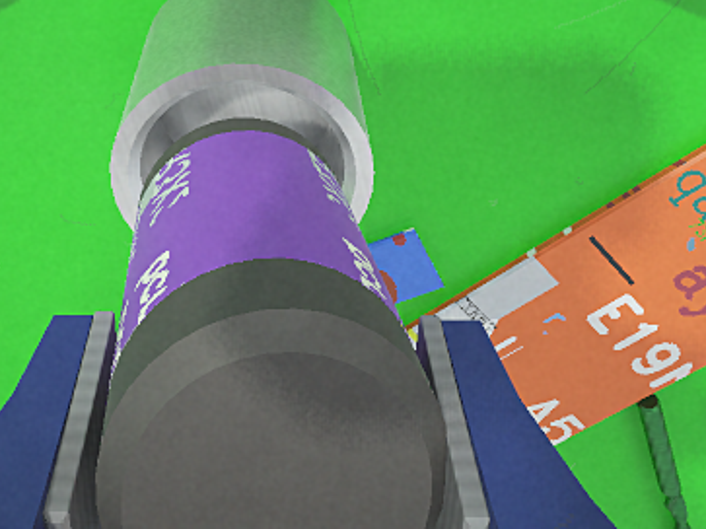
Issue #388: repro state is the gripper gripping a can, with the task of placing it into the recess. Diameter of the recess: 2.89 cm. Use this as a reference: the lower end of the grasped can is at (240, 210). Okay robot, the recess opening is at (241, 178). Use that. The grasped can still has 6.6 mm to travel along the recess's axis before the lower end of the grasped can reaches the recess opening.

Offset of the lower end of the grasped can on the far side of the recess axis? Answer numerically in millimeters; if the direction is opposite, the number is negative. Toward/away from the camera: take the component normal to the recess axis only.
-0.1
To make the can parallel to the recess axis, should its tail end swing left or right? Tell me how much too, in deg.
Left, 5°
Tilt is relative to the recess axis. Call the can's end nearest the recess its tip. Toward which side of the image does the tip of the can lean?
Left
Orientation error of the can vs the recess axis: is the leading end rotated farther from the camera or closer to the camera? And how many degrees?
Farther, 16°
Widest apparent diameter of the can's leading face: 172 px
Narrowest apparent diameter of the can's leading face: 161 px
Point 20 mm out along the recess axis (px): (235, 291)
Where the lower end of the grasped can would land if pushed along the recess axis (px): (241, 177)
